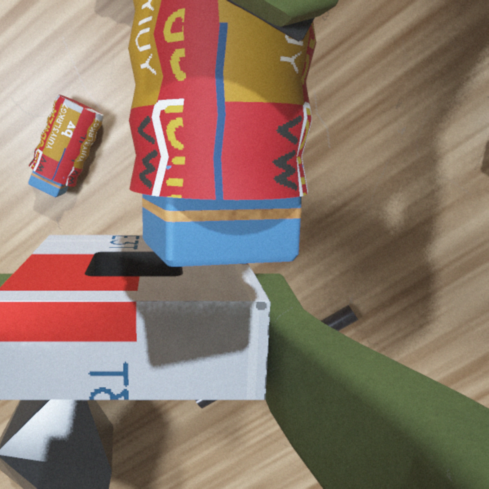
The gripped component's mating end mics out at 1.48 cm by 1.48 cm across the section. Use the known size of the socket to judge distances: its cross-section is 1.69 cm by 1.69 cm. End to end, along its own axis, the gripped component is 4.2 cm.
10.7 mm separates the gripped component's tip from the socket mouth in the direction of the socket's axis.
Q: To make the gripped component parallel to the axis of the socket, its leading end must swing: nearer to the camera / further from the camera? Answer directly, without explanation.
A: further
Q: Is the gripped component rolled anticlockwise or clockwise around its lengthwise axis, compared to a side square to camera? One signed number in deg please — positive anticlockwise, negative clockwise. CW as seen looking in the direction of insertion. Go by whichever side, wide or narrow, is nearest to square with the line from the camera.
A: 18
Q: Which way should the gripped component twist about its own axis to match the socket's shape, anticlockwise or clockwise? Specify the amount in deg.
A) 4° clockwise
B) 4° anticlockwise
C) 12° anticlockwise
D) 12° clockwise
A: D
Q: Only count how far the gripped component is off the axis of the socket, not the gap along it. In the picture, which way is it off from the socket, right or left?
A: right
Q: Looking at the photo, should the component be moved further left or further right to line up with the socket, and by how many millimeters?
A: Further left, 11 mm
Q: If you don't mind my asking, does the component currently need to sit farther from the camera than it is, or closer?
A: farther
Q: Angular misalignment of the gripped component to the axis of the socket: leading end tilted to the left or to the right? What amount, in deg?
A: 0°
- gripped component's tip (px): (214, 251)
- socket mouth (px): (135, 262)
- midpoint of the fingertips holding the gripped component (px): (212, 21)
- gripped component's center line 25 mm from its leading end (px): (219, 26)
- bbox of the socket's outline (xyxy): [82, 251, 183, 276]
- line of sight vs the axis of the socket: 74°
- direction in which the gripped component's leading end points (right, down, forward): [0.00, 0.98, 0.19]
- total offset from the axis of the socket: 34 mm
